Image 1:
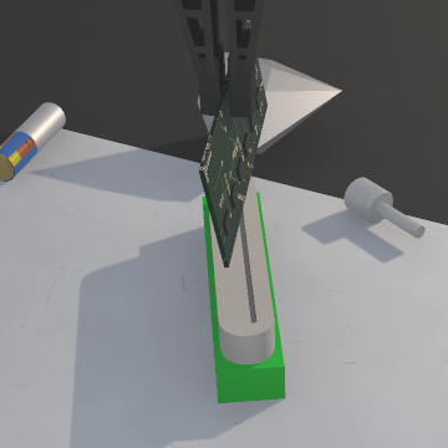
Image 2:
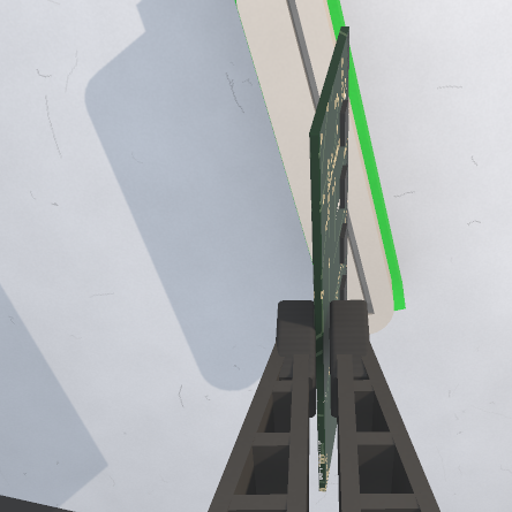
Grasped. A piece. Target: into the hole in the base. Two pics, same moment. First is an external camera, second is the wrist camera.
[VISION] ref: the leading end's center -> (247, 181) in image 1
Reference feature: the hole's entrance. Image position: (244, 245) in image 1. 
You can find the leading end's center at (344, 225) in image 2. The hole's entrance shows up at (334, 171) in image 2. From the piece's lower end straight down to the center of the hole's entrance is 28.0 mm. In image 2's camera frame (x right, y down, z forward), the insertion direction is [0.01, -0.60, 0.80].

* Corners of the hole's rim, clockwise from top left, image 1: (234, 183), (239, 182), (256, 318), (250, 319)
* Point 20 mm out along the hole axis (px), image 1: (242, 200)
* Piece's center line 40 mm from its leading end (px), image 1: (225, 86)
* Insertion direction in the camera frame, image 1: [0.07, 0.77, 0.63]
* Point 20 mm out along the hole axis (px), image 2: (334, 208)
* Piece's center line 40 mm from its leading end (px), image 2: (319, 347)
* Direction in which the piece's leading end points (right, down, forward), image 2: [0.13, -0.68, 0.72]
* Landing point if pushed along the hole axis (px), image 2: (342, 171)
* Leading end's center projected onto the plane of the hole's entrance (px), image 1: (250, 245)

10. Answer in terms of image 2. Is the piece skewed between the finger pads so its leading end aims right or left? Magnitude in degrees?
Right, 8°

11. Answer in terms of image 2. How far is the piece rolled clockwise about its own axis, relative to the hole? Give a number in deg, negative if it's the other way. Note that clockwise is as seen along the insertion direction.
13

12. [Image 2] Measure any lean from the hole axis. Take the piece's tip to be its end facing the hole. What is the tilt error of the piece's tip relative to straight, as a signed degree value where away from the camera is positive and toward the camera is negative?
-6°

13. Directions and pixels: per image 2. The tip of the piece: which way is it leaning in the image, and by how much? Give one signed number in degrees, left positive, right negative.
-7°

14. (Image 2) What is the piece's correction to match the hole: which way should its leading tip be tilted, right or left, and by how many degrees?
Left, 7 degrees

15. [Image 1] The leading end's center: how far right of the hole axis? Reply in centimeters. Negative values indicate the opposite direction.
0.21

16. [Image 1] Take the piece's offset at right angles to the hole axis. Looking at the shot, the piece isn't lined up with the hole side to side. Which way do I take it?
Left
